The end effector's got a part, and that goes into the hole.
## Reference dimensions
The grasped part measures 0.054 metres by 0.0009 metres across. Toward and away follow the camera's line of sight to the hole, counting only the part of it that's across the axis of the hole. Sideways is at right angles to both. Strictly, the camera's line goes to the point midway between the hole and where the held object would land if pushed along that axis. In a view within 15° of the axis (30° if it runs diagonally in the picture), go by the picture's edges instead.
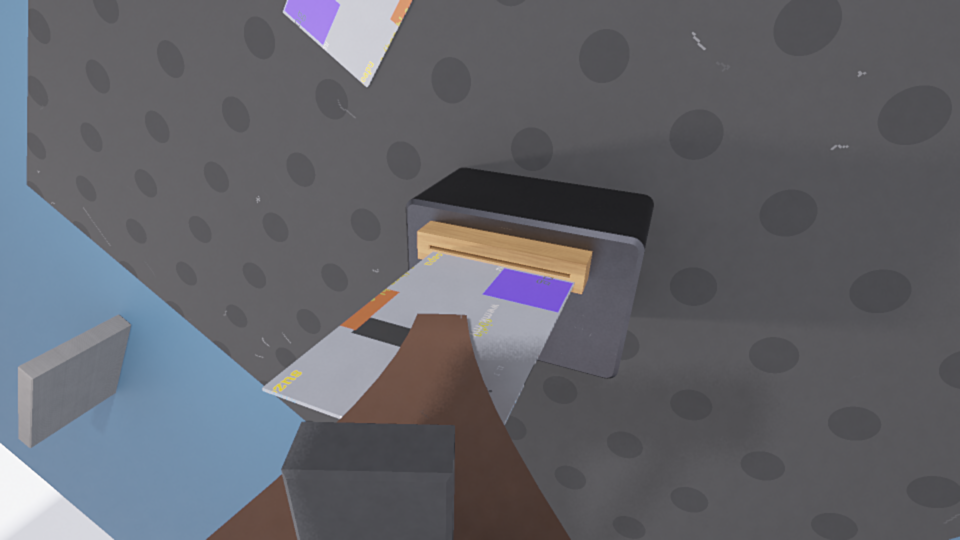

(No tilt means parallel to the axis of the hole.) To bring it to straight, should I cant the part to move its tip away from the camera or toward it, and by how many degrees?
Tip toward the camera, 2°
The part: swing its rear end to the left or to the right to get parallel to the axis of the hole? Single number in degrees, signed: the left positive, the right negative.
-2
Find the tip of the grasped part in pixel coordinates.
(500, 266)
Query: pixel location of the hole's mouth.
(496, 261)
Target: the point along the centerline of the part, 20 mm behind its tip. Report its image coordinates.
(479, 290)
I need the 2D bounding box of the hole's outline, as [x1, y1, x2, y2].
[431, 246, 567, 278]
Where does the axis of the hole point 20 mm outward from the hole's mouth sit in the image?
(476, 286)
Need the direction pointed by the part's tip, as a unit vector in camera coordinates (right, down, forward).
[0.37, -0.40, 0.84]
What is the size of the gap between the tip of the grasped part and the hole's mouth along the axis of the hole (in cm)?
0.32
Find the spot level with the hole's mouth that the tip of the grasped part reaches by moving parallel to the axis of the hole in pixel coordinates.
(503, 263)
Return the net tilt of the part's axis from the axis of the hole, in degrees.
2
